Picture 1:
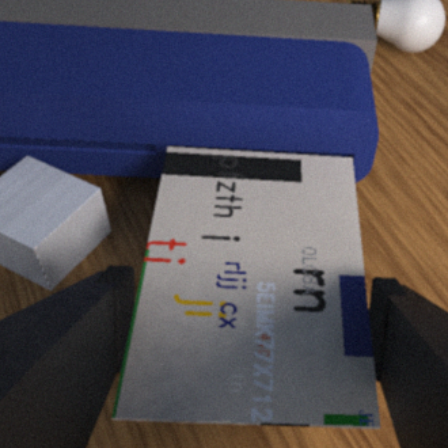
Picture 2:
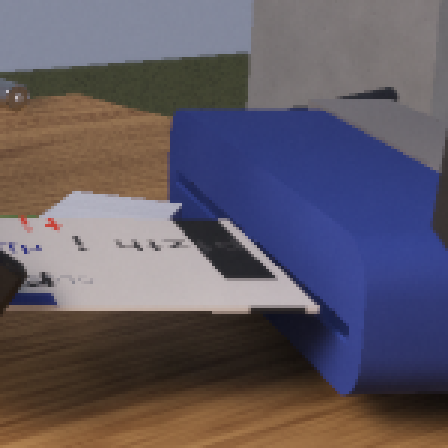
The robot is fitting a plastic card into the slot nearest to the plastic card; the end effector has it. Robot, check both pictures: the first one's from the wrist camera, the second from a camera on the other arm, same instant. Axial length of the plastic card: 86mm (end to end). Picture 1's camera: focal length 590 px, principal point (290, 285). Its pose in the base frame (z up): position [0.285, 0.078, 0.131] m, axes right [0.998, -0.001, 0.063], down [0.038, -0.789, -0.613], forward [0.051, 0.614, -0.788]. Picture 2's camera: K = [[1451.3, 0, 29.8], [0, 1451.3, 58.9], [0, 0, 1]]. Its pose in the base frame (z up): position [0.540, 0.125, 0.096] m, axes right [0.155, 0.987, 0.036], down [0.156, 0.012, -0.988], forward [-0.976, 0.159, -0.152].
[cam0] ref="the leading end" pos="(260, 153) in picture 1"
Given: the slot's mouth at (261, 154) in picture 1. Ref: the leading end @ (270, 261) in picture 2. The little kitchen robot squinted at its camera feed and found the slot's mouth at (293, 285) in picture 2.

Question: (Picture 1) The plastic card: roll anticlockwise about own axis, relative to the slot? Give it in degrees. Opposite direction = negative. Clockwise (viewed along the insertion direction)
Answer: -1
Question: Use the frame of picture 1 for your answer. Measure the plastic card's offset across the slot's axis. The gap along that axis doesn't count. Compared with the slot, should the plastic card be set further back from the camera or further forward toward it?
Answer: Further back
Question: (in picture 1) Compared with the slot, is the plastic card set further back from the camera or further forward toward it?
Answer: Further forward
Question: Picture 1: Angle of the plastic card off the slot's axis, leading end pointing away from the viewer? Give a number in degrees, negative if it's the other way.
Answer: 1
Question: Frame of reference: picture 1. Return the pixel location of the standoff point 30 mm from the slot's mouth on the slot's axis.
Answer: (257, 226)
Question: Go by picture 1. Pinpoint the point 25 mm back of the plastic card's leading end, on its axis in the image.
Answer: (258, 212)
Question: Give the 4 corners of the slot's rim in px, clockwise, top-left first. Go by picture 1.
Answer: (168, 146), (352, 155), (351, 162), (169, 153)
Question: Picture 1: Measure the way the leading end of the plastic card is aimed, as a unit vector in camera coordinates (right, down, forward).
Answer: [0.00, -0.78, 0.63]
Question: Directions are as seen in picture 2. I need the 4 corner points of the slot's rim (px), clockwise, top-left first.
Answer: (249, 238), (347, 327), (346, 341), (248, 250)
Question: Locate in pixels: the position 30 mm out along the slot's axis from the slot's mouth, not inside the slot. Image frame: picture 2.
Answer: (140, 287)
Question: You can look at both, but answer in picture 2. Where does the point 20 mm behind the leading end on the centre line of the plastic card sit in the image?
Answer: (168, 260)
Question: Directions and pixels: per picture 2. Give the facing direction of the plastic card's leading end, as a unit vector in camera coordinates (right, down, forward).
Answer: [0.99, 0.03, 0.16]
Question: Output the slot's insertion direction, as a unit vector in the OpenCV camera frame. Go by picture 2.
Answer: [0.99, 0.01, 0.16]
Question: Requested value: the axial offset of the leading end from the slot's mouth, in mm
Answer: 4.9
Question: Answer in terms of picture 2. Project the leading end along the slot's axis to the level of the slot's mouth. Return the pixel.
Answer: (294, 261)
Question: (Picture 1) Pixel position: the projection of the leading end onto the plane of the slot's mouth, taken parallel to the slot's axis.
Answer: (261, 142)
